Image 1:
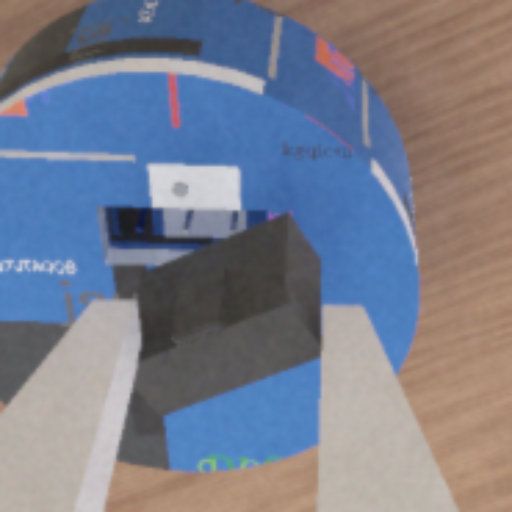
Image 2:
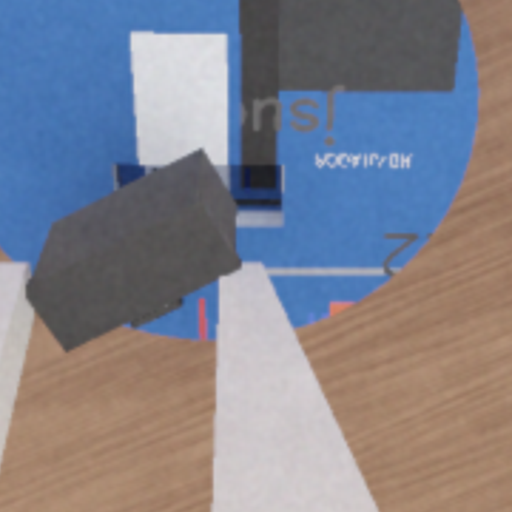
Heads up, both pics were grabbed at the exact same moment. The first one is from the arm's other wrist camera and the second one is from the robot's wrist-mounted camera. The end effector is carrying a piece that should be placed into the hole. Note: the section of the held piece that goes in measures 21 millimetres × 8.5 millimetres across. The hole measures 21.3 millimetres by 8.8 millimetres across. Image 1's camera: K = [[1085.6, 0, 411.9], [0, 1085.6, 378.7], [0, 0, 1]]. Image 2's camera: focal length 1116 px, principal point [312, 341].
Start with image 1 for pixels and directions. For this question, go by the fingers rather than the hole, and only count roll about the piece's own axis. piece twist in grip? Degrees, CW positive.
-28°

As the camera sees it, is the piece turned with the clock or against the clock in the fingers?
against

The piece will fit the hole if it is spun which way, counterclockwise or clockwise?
clockwise

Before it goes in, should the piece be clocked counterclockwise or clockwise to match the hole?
clockwise

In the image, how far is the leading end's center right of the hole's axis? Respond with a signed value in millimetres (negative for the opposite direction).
6

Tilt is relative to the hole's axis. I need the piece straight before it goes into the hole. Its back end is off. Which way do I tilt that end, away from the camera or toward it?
Toward the camera.

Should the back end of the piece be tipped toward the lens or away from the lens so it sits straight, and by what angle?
Toward the lens, 5°
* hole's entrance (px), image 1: [184, 237]
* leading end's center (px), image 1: [232, 264]
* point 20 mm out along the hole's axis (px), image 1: [164, 332]
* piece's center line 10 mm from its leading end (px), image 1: [226, 318]
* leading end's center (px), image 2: [144, 213]
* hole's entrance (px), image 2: [199, 195]
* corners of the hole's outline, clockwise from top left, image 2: [112, 164], [284, 165], [283, 226], [117, 225]
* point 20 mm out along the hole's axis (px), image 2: [193, 282]
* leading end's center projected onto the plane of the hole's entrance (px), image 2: [147, 192]
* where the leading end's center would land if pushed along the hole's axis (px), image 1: [235, 242]

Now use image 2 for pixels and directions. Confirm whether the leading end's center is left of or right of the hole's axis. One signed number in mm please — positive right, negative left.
-6
